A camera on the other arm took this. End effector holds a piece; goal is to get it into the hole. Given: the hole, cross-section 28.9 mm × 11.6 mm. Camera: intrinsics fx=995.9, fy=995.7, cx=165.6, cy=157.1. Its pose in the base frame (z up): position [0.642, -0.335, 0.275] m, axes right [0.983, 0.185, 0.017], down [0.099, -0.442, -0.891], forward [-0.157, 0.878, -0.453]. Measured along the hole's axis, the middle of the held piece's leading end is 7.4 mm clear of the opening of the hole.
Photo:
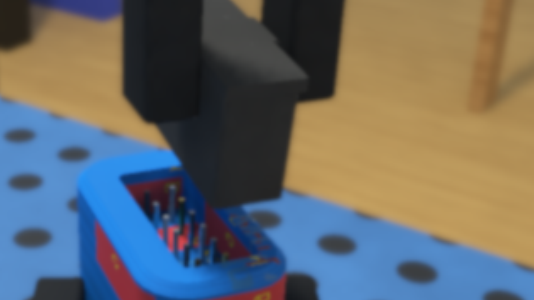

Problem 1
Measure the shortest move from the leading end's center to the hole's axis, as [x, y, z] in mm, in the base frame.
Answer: [-2.7, -5.4, 0.0]

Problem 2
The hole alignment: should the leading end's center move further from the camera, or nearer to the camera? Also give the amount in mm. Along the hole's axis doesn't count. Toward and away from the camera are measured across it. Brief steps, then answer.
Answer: Leading end at (209, 152), hole at (184, 212)
Gap along the axis ≈ 7.4 mm
Pushed straight in, it lands at (207, 196)
Its miss has a component of 16.2 px further from the camera
Scale that way ≈ 3.26 px/mm
Offset = 16.2 / 3.26 = 5.0 mm
=> nearer, 5.0 mm

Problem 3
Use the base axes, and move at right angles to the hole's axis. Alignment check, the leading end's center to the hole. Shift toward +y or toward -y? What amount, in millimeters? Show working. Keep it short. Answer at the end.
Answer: Move to the right ≈ -3.4 mm, along [0.99, 0.14, 0.01]
Move further from the camera ≈ -5.0 mm, along [-0.14, 0.99, -0.01]
y: -3.4 × 0.14 + -5.0 × 0.99 = -5.4 mm
=> -y, 5.4 mm

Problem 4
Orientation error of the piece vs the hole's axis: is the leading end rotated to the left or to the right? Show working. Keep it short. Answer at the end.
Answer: Leading end at (209, 152)
10 mm back along its center line: (215, 92)
If it were straight, that would be at (211, 89)
The difference has a component of 4.5 px to the right
At about 7.03 px/mm, that's 4.5 / 7.03 = 0.6 mm
Its back end leans asin(0.6 / 10) = 3° that way, so its leading end points to the left
=> left

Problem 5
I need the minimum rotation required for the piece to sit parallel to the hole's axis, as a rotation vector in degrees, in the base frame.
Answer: [-5, -4, 0]

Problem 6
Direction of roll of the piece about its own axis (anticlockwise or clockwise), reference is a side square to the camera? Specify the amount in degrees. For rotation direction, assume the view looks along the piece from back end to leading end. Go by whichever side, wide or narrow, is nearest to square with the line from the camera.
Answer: anticlockwise, 26 deg

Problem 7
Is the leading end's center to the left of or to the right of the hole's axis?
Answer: right

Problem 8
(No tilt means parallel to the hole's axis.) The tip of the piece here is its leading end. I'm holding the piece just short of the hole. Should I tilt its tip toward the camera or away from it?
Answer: Toward the camera.

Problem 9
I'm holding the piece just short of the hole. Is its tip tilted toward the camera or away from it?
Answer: Away from the camera.

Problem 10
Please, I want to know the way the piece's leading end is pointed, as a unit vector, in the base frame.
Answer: [-0.07, 0.08, -0.99]
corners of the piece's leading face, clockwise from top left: (143, 110), (207, 102), (284, 200), (211, 211)
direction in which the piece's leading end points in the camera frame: [-0.07, 0.84, 0.53]
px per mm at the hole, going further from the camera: 3.4
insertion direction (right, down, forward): [-0.01, 0.90, 0.44]
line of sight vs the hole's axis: 61 deg
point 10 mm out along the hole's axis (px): (185, 150)
